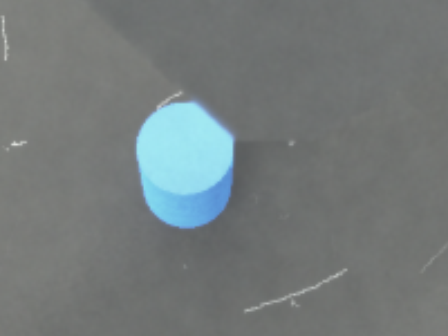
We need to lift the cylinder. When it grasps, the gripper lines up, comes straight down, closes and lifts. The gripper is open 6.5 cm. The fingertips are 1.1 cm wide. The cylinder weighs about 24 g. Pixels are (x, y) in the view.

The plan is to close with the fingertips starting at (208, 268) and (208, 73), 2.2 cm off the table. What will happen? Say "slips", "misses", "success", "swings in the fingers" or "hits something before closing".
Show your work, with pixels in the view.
Way in: clear.
The fingers overlap it by 1.5 cm from their tips.
Width at the pads: 2.8 cm
Once gripped, the pads press on it about 10° from head-on.
Weight: about 24 g
Center of mass: (186, 166), 0.7 cm horizontally from the middle of where it's gripped
The pads can hold that.
Answer: success
